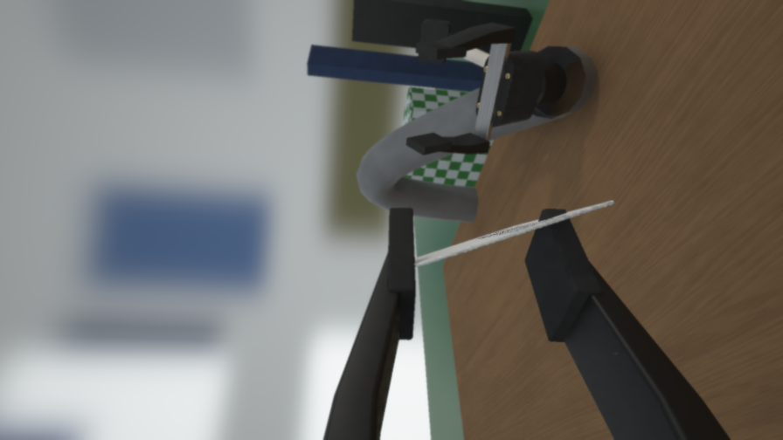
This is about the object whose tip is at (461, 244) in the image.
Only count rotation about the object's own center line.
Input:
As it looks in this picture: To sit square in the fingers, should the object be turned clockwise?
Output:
Yes
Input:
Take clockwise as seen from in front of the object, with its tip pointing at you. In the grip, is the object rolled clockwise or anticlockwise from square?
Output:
Clockwise
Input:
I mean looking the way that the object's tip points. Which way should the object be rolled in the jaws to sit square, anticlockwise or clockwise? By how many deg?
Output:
18° clockwise
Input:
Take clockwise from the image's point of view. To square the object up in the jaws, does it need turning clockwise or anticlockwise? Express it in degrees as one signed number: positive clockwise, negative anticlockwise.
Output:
18
